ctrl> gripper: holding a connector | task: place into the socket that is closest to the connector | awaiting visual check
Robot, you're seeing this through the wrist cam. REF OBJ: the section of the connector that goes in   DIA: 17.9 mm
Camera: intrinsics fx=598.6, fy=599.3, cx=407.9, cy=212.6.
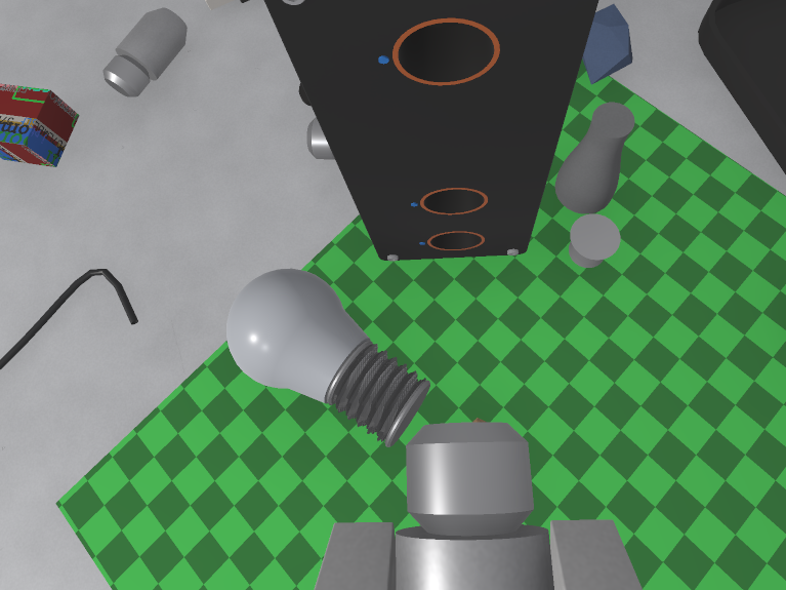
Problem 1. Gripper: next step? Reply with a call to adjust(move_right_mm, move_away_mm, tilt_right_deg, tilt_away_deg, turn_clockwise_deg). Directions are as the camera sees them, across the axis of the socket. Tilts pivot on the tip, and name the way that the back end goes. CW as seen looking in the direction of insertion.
adjust(0.0, 0.2, 0, 0, 0)
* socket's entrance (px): (445, 54)
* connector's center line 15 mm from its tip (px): (471, 538)
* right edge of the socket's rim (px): (494, 50)
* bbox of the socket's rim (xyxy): [398, 22, 494, 82]
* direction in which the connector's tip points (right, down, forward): [-0.02, -0.92, 0.38]
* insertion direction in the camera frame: [-0.02, -0.93, 0.38]

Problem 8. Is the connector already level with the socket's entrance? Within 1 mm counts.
no
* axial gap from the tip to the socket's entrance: 66.9 mm
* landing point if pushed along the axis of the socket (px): (445, 53)
